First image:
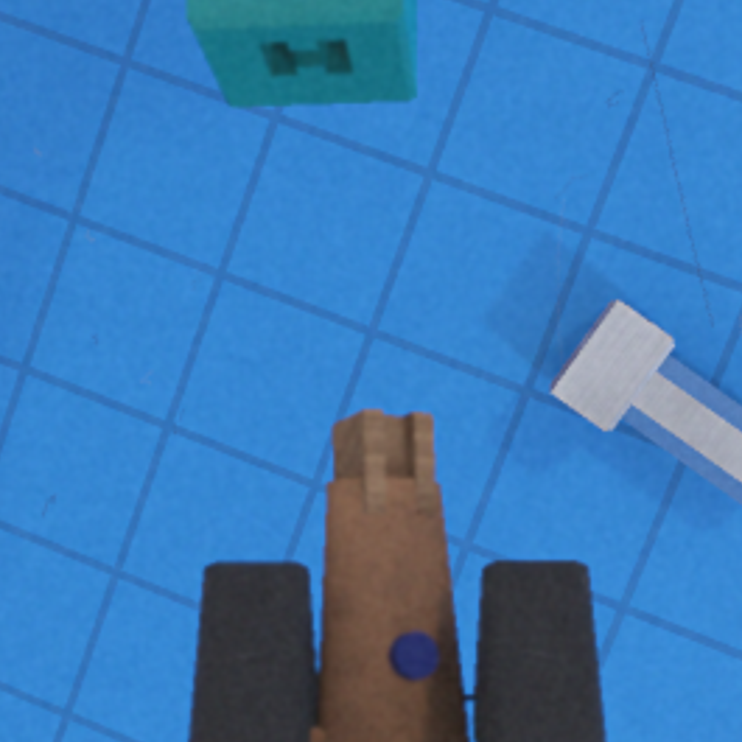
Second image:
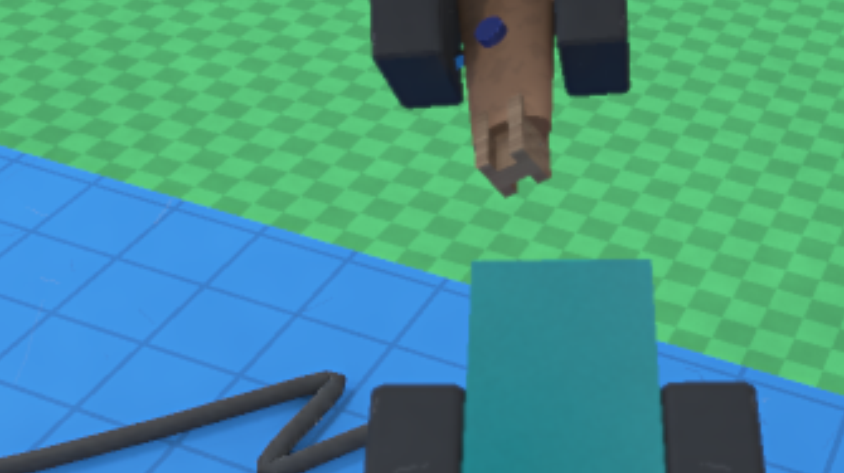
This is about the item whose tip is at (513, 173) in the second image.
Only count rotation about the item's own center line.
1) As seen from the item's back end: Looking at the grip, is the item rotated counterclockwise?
no
